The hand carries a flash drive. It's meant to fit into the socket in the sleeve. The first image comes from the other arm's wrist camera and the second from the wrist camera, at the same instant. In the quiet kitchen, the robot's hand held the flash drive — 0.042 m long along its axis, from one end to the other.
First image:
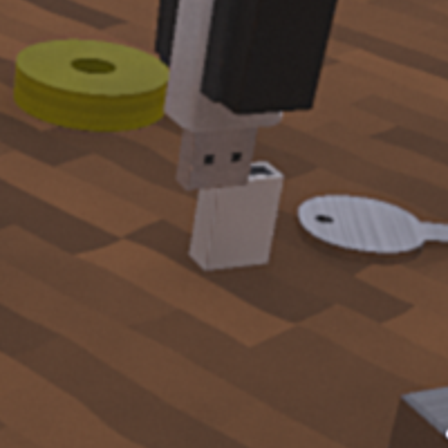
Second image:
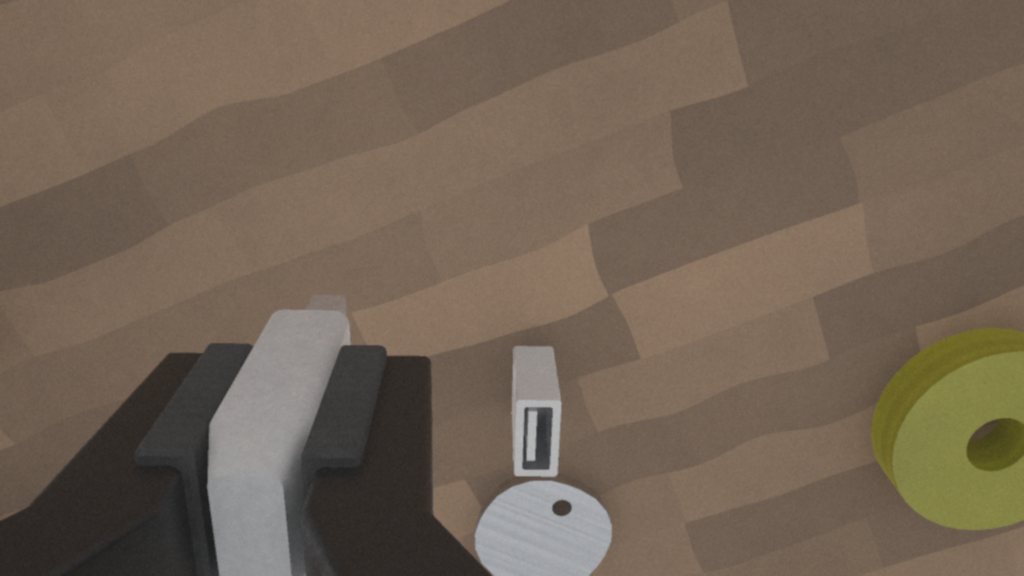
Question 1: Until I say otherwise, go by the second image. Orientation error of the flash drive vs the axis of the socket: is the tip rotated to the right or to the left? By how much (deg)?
0°
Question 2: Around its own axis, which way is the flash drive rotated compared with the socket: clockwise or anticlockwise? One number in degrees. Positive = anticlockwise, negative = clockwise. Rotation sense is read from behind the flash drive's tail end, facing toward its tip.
0
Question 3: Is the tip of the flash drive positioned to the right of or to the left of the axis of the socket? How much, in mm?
32.4 mm left
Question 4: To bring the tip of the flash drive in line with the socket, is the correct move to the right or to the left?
Right
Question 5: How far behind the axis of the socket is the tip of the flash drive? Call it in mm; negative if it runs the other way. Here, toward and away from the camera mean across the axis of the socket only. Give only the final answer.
-22.6
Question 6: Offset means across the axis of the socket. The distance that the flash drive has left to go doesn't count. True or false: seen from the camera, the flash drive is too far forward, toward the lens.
True
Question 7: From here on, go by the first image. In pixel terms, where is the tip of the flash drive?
(211, 183)
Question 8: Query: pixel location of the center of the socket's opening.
(243, 172)
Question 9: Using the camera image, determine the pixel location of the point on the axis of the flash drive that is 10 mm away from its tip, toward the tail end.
(220, 129)
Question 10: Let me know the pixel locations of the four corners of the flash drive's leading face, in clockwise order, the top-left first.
(174, 180), (235, 175), (248, 185), (186, 191)
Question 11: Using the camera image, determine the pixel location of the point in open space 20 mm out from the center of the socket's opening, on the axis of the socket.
(259, 77)
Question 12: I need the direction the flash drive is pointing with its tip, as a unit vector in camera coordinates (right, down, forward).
[-0.07, 0.87, 0.48]
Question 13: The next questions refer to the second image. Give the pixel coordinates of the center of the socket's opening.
(537, 439)
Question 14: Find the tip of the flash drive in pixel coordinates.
(331, 334)
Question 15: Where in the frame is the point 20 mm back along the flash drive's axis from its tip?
(301, 409)
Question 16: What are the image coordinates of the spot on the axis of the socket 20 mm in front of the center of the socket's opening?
(544, 515)
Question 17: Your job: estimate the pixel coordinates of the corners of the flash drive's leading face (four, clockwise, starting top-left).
(312, 294), (345, 294), (349, 372), (317, 372)
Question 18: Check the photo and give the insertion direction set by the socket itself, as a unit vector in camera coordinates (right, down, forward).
[-0.02, -0.39, 0.92]
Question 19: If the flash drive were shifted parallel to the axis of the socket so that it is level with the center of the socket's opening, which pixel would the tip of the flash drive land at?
(347, 294)
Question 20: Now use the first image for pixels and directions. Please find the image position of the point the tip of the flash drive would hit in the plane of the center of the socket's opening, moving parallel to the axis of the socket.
(200, 253)
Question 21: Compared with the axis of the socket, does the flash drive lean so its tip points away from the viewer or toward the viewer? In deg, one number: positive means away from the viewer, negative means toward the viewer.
0
